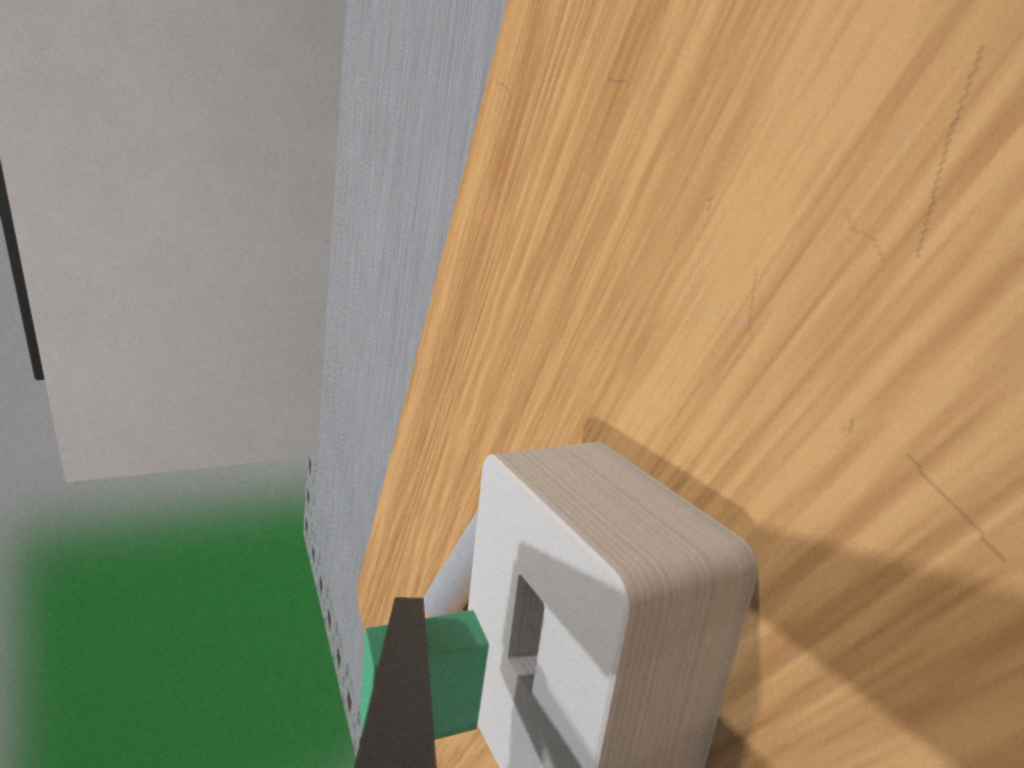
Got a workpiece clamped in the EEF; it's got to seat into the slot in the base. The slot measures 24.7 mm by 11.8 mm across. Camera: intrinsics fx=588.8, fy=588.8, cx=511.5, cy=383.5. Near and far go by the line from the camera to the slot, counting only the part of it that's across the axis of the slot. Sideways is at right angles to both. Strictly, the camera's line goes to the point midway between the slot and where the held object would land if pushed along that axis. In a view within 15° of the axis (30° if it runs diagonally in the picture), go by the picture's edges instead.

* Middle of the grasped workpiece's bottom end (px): (474, 669)
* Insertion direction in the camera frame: [0.88, -0.05, 0.47]
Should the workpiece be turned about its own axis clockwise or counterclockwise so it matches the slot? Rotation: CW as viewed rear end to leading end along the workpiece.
Counterclockwise
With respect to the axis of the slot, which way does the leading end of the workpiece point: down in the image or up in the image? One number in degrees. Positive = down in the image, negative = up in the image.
5
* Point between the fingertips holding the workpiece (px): (403, 665)
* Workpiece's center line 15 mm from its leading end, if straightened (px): (407, 690)
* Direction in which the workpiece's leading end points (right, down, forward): [0.92, -0.01, 0.39]
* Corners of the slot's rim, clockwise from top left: (518, 571), (545, 604), (531, 696), (507, 659)
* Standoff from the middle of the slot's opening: 12.9 mm
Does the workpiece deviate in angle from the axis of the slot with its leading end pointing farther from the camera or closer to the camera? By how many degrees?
4° closer
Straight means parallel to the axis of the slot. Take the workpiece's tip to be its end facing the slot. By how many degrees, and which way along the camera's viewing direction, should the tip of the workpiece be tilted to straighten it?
4° away from the camera
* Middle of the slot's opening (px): (525, 633)
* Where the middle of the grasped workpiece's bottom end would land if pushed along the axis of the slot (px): (526, 653)
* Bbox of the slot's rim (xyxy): [507, 571, 545, 696]
